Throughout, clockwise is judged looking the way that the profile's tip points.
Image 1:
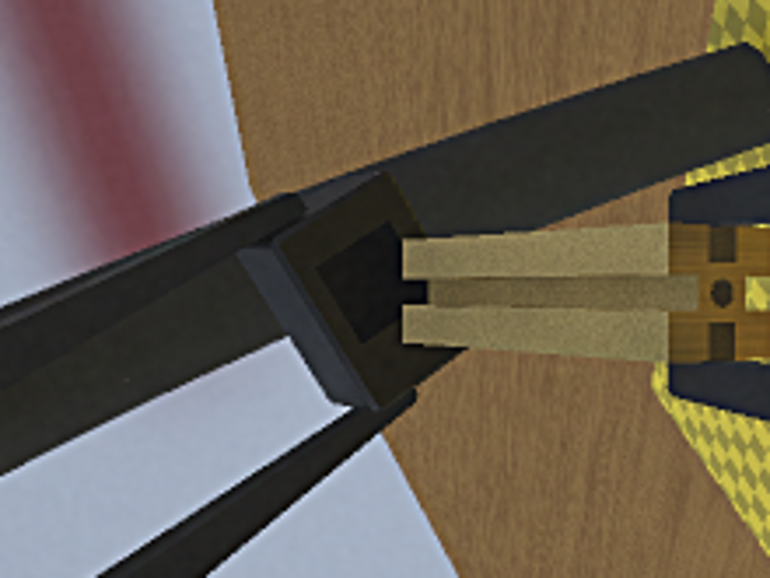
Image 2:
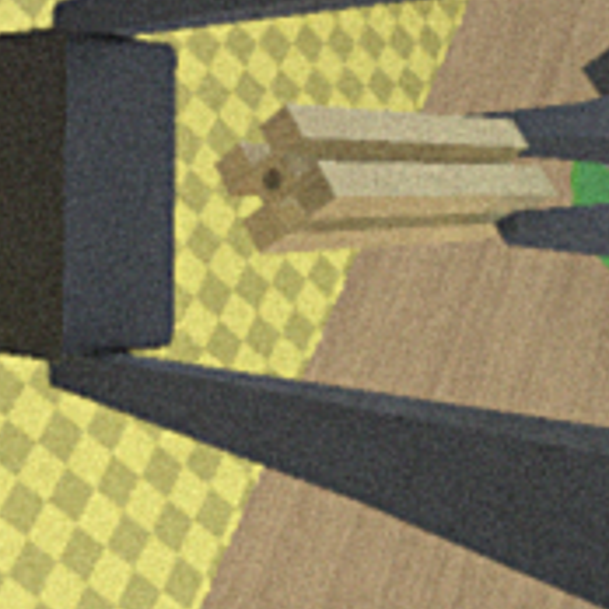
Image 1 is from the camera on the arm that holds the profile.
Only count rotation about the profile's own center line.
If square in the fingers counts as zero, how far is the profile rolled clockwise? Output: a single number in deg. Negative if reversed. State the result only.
0
